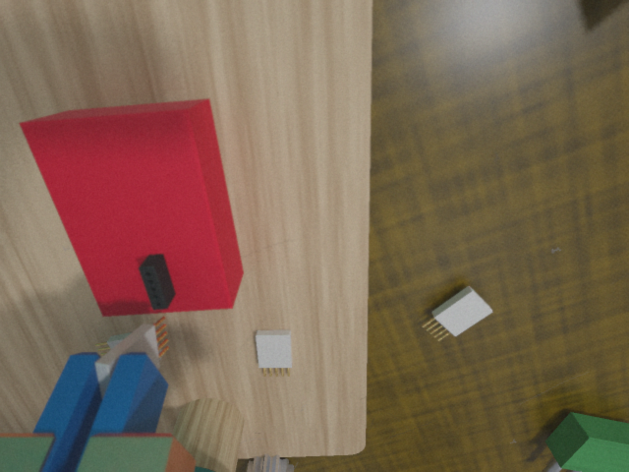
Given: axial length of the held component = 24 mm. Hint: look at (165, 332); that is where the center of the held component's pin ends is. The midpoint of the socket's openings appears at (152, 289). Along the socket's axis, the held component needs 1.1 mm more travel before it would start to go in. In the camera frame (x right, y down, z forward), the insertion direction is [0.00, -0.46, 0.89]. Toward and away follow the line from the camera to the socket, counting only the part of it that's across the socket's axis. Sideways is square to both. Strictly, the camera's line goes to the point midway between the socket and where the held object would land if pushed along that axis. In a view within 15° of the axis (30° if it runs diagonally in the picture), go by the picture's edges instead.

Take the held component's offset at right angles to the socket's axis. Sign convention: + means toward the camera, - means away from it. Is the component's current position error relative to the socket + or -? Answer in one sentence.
The error is -.

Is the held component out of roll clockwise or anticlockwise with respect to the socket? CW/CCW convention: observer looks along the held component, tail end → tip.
clockwise

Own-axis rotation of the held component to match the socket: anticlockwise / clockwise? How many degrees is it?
4.4 degrees anticlockwise

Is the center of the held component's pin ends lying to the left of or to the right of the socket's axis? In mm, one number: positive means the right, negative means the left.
+9.2

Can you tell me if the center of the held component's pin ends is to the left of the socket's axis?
no

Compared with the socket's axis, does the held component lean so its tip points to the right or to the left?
right

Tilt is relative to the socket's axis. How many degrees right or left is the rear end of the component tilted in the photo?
15.3° left.
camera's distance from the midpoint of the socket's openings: 11.3 cm
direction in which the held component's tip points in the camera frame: [0.21, -0.30, 0.93]
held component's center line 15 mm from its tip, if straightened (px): (145, 372)
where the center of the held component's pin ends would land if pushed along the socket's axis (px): (167, 330)
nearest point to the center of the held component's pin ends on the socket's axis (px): (151, 292)
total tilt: 15.3 degrees
